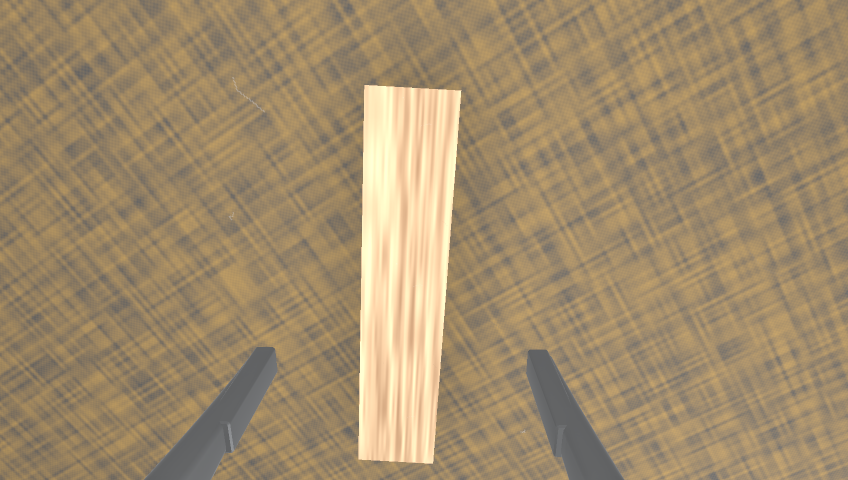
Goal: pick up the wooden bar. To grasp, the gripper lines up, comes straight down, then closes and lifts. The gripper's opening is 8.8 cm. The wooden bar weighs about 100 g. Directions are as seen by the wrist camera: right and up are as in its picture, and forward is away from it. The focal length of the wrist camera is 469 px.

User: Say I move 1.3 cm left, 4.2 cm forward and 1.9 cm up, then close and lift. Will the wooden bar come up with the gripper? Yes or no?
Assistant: Yes

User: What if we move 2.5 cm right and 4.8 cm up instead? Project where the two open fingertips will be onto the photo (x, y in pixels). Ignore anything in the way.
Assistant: (348, 223) and (598, 225)

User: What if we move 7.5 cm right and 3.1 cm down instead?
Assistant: (488, 448) and (740, 451)
